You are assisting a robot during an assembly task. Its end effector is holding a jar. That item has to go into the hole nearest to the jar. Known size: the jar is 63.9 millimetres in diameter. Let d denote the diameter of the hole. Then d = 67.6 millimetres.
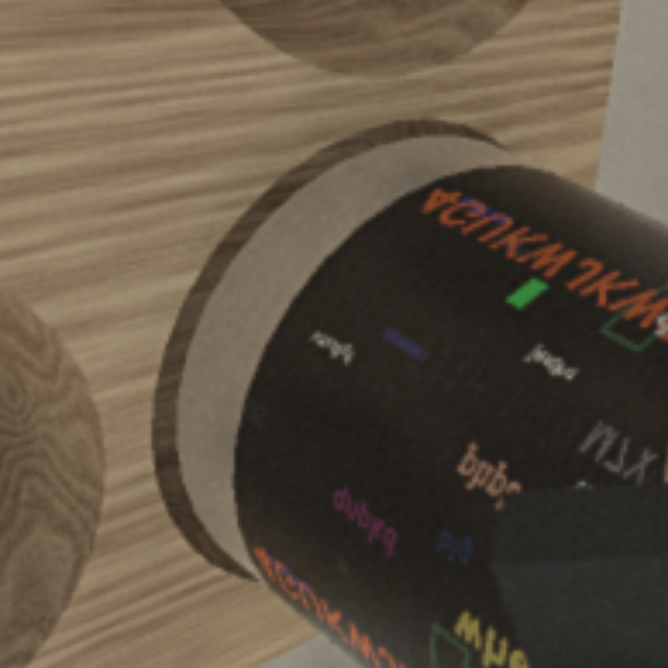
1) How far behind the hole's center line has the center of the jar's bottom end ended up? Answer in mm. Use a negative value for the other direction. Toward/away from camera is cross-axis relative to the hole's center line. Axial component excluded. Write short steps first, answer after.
Leading end at [397, 366], hole at [380, 362]
Gap along the axis ≈ 4.0 mm
Pushed straight in, it lands at [377, 354]
Its miss has a component of 7.2 px toward the viewer
Scale that way ≈ 4.99 px/mm
Offset = 7.2 / 4.99 = 1.4 mm
Answer: -1.4
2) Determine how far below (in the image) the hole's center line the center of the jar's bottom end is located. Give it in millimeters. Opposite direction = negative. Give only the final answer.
-0.7
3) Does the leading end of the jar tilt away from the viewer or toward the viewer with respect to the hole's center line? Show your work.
If it were straight, the jar would be seen about 50° from end-on
It's seen about 45° from end-on
Its rear end leans 50 - 45 = 5° toward the viewer, so its leading end points away from the viewer
Answer: away
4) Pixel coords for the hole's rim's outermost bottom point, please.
[243, 578]
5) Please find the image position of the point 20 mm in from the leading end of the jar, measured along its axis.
[495, 428]
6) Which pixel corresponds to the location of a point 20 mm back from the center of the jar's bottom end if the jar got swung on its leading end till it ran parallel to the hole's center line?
[505, 430]
